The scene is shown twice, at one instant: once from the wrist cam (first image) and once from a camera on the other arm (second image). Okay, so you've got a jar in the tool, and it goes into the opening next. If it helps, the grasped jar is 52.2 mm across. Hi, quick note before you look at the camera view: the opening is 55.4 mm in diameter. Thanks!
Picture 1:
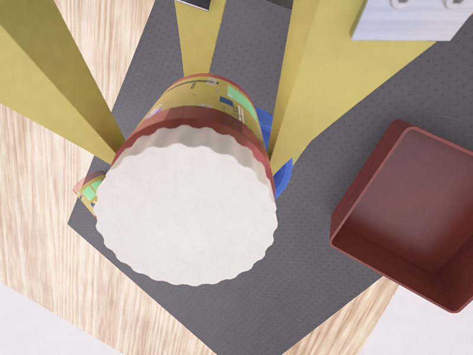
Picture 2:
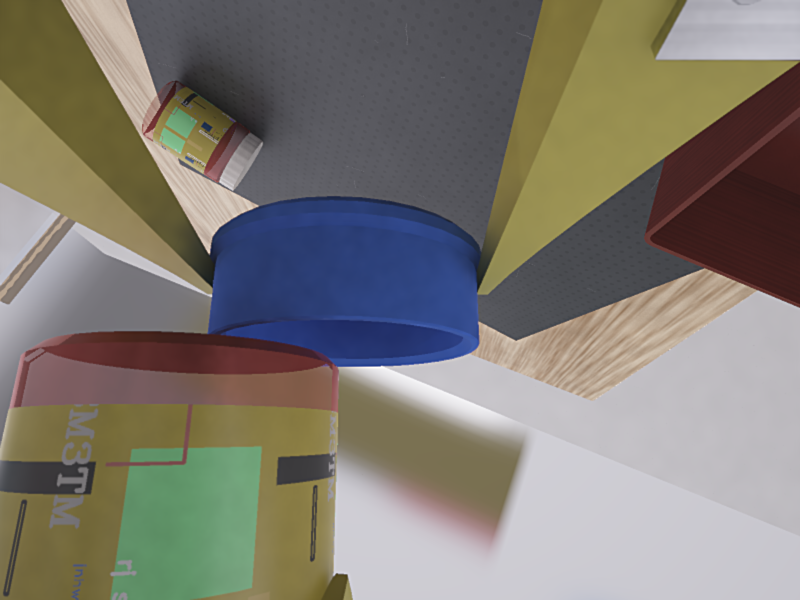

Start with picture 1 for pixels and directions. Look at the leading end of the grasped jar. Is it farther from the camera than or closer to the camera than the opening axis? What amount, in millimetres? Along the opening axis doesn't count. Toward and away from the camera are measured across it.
28.7 mm closer

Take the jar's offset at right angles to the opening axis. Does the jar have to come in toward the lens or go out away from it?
out

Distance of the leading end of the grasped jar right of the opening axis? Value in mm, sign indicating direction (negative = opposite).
-19.3
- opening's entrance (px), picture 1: (239, 169)
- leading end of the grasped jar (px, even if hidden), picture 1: (207, 125)
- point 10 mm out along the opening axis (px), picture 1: (240, 178)
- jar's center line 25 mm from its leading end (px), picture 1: (203, 145)
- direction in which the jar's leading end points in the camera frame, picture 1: [-0.02, -0.51, 0.86]
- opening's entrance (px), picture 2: (347, 349)
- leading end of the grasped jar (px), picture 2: (199, 358)
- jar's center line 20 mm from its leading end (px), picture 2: (186, 471)
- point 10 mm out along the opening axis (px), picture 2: (345, 391)
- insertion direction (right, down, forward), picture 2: [0.00, -0.96, 0.28]
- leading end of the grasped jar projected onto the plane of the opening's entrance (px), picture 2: (202, 327)
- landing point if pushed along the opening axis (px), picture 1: (208, 121)

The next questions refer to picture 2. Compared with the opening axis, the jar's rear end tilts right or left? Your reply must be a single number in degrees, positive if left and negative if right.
0

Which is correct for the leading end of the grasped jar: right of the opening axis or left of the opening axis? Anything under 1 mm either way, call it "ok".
left

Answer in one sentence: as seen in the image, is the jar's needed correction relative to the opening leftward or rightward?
Its needed correction is rightward.
